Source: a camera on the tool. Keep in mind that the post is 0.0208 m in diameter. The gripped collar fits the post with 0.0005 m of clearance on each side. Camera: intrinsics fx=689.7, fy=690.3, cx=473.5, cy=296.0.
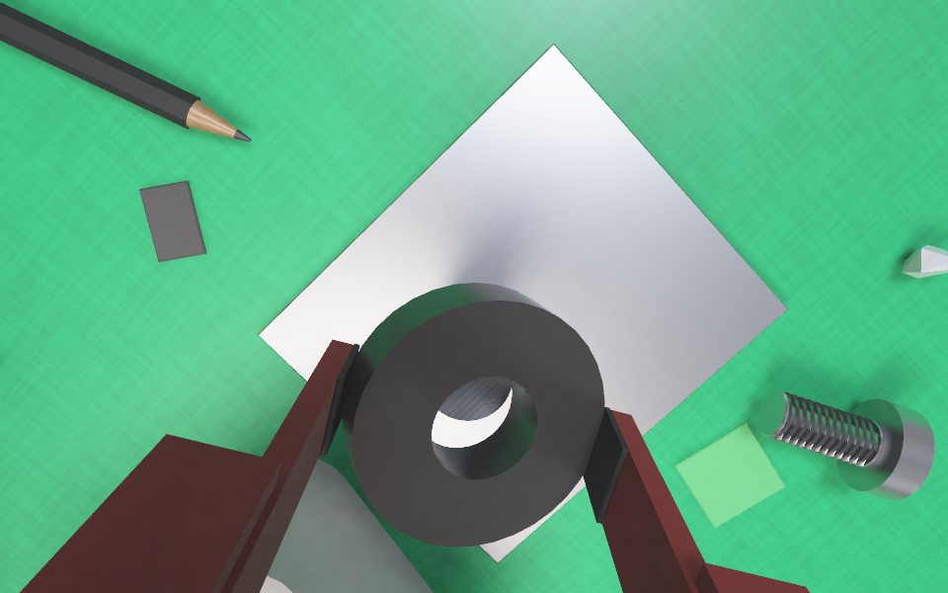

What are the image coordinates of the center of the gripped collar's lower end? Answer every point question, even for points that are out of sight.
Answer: [464, 400]
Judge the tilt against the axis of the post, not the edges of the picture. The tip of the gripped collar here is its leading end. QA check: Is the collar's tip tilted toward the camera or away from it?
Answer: The tip is tilted 5° toward the camera.
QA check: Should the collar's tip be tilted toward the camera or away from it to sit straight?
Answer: The tip should be tilted 5° away from the camera.
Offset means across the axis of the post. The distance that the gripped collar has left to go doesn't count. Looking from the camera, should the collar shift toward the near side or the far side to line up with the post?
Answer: Near side
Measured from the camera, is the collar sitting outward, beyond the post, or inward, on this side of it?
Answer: Outward
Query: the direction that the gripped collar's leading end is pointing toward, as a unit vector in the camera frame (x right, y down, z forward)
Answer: [-0.32, -0.26, 0.91]
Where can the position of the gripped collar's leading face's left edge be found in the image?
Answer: [341, 418]
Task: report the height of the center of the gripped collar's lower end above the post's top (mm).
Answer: 13.5
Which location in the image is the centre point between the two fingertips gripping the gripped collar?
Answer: [473, 409]
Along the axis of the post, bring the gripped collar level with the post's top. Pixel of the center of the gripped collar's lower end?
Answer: [464, 381]
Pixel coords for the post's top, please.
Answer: [467, 378]
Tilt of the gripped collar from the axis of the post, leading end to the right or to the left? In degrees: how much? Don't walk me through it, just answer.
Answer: 18° left
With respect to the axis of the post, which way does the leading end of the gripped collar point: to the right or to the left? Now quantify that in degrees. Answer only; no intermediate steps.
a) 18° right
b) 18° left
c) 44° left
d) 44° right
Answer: b
